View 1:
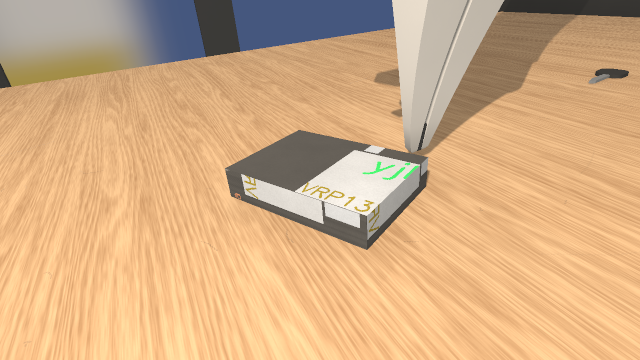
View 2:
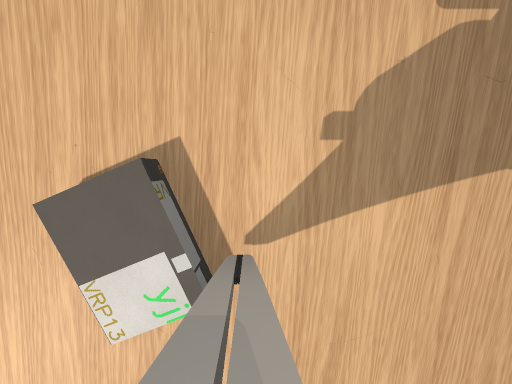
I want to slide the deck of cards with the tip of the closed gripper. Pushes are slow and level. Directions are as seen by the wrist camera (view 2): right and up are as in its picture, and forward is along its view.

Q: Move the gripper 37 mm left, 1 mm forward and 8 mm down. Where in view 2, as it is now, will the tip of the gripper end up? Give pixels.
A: (173, 270)

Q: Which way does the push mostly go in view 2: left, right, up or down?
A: left

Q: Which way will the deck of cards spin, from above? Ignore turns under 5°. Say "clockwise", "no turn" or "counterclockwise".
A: clockwise

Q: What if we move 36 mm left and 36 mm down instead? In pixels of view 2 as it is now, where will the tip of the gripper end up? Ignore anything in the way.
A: (173, 324)

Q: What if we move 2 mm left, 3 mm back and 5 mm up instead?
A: (236, 249)

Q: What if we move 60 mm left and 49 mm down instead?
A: (131, 346)

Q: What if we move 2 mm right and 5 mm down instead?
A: (244, 266)

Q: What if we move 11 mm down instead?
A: (240, 277)
